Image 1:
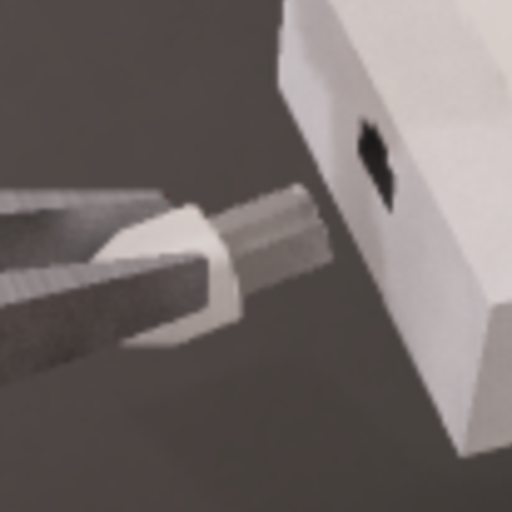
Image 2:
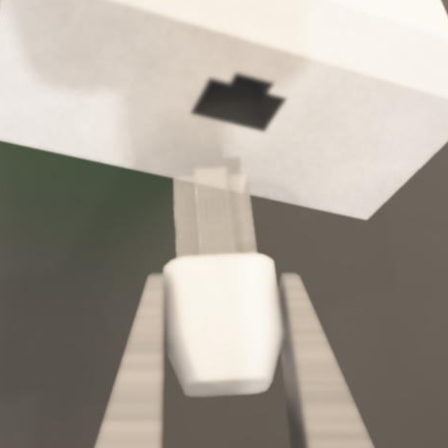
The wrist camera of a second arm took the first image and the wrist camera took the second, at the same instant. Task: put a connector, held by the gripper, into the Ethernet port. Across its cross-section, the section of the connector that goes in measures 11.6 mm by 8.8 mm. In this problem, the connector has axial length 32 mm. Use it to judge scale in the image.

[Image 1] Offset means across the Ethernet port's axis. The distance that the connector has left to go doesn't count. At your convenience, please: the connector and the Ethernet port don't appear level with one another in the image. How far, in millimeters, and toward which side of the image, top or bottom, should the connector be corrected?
Toward the top, 6.0 mm
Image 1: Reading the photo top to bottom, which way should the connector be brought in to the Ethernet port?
Toward the top
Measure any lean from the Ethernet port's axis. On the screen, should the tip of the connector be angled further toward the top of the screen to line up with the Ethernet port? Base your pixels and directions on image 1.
No
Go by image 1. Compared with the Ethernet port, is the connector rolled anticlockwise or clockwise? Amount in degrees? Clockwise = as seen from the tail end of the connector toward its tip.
20° anticlockwise
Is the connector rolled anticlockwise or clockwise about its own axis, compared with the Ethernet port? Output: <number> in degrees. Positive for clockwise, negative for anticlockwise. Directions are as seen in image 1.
-20
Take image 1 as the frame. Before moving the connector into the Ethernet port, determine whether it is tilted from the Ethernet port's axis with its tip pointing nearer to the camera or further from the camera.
nearer
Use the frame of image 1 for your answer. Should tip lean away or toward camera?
away
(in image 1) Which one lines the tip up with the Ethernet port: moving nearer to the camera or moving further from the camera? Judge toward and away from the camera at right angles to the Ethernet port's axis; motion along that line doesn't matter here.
nearer
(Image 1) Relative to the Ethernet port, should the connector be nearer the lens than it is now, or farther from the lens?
Nearer
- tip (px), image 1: (314, 222)
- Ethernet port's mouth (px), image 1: (376, 164)
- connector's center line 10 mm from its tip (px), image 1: (250, 247)
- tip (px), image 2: (209, 185)
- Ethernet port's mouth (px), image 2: (238, 105)
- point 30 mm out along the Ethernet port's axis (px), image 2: (254, 271)
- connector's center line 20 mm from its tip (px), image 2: (219, 303)
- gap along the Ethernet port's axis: 8.2 mm
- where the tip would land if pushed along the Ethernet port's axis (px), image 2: (207, 147)
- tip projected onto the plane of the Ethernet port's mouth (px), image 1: (367, 210)
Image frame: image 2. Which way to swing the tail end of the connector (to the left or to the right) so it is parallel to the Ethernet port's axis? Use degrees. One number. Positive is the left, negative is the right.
+1
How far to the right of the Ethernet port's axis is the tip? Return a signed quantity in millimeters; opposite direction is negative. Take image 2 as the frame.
-5.5
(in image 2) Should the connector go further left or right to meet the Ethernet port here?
right
